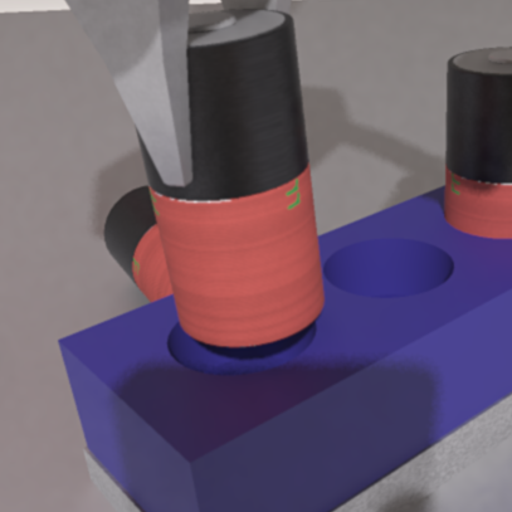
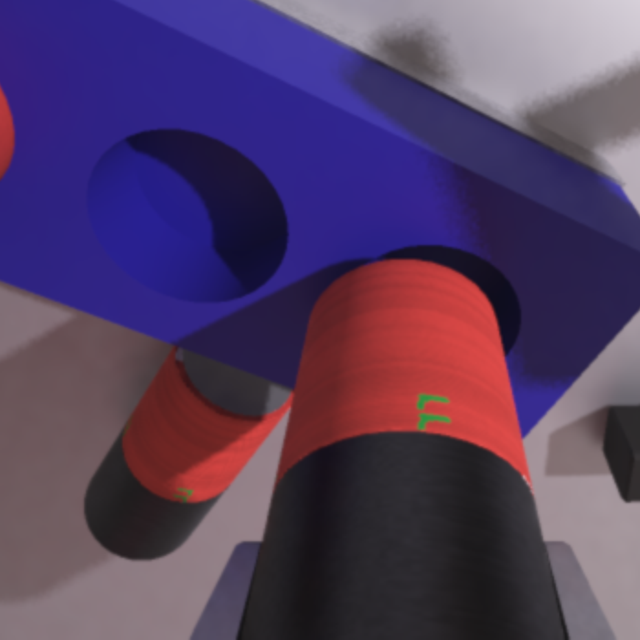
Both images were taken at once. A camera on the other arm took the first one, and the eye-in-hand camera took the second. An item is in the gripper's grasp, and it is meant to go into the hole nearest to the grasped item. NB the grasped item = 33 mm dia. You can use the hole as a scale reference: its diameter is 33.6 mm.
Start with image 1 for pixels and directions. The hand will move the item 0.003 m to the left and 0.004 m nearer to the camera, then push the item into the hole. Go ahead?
Yes. It's already straight, so go ahead.
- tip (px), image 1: (252, 306)
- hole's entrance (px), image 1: (242, 332)
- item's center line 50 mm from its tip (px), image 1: (215, 85)
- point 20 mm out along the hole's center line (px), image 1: (231, 252)
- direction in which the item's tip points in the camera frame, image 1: [0.09, 0.85, 0.52]
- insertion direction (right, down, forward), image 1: [0.05, 0.86, 0.50]
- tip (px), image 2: (402, 335)
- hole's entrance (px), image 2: (428, 322)
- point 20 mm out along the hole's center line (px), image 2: (429, 409)
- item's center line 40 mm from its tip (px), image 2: (402, 578)
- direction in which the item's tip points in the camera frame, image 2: [0.00, -0.50, 0.87]
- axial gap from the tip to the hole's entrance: 0.004 m
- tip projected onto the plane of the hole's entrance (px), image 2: (403, 319)
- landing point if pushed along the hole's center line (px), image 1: (254, 322)
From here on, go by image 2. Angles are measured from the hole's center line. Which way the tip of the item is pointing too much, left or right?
It points too much to the left.
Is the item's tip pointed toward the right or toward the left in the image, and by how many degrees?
Toward the left, 2°
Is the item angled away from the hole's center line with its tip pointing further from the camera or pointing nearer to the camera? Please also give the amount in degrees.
nearer, 1°
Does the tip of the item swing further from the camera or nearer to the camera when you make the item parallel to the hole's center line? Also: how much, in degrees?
further, 1°
